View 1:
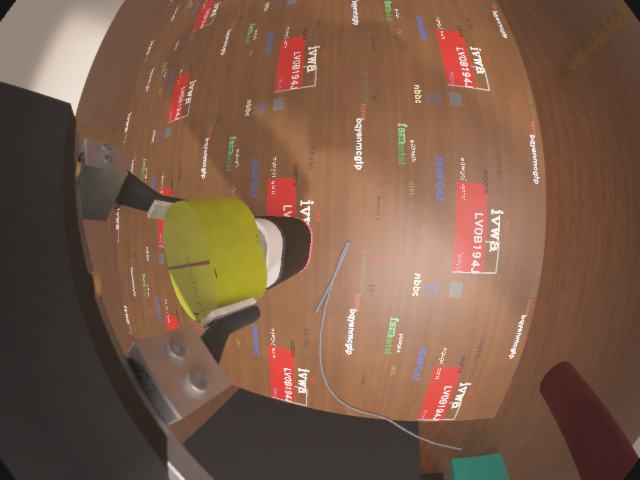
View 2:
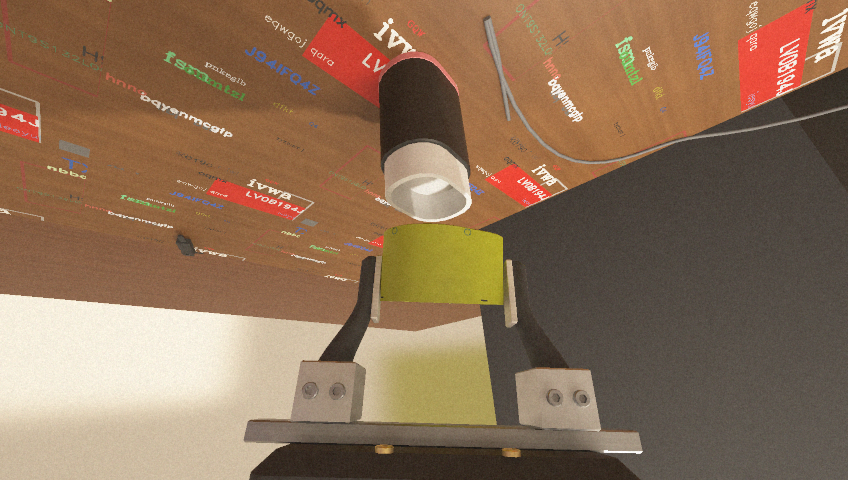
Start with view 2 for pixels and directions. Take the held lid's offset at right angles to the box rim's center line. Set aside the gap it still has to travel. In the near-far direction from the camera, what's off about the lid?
It's too near the camera.
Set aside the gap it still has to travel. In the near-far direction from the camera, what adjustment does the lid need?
Move it farther from the camera.
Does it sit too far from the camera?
No.
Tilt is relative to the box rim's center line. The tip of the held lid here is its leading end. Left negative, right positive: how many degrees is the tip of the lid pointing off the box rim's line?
7°
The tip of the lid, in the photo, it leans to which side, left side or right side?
right
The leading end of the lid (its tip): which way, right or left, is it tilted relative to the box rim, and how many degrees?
Right, 7°
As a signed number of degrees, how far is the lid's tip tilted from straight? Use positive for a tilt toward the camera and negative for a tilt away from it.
+13°
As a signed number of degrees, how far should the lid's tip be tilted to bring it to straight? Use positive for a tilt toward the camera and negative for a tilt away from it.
-13°
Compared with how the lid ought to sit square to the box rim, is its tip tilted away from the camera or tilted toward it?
Toward it
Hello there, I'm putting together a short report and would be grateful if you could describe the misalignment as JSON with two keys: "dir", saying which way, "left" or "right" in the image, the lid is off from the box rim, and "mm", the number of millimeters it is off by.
{"dir": "right", "mm": 4.5}
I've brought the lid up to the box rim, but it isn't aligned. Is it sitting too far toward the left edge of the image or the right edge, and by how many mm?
The right edge, 4.5 mm
